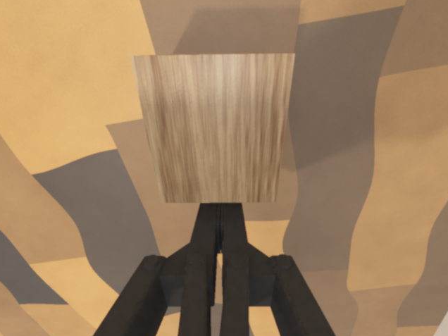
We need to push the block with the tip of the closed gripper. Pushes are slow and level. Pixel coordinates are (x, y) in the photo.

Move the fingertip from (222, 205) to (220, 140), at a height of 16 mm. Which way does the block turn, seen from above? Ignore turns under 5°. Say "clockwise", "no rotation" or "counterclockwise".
no rotation
